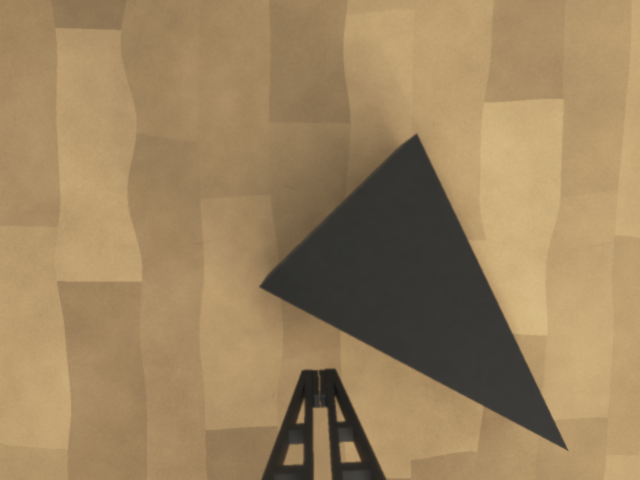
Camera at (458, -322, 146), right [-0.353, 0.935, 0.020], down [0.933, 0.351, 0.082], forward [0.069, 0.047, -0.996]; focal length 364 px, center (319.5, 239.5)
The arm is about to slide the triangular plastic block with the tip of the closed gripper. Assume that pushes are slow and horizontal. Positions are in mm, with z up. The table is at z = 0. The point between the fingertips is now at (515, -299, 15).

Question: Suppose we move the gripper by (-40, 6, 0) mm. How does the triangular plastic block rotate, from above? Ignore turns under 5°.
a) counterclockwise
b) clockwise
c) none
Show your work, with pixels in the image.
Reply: The push goes from (318, 374) to (372, 279).
In the image, it goes mostly up.
The center of mass is at (408, 287).
The push's line passes left of the center of mass.
Pushing up, left of the center of mass, turns it clockwise.
Answer: b
